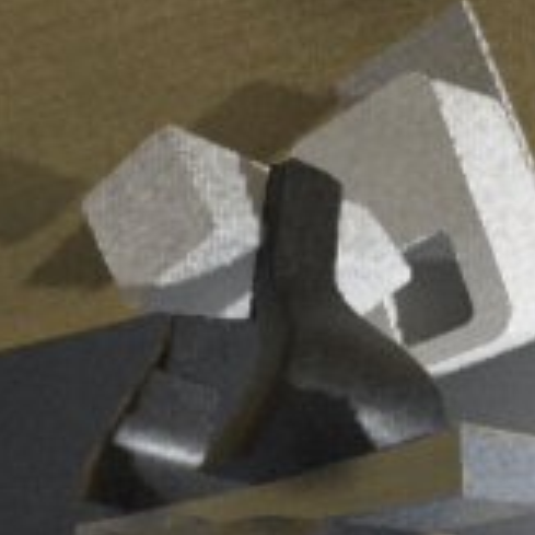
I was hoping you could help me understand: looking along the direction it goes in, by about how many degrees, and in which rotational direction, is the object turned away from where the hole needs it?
17° counterclockwise
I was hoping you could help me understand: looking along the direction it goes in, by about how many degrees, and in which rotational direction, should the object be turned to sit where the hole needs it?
17° clockwise
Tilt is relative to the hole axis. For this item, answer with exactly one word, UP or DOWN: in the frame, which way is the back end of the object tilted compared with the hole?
UP
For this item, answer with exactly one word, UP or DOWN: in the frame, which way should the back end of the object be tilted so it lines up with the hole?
DOWN
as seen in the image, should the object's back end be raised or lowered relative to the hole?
it should be lowered.
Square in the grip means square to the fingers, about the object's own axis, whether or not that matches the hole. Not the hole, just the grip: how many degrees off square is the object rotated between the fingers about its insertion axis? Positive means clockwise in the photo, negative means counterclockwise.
-15°
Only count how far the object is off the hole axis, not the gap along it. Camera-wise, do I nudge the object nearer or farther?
nearer
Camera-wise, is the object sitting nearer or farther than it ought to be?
farther
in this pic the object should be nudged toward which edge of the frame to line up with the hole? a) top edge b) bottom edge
b
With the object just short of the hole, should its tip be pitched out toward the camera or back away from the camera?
Out toward the camera
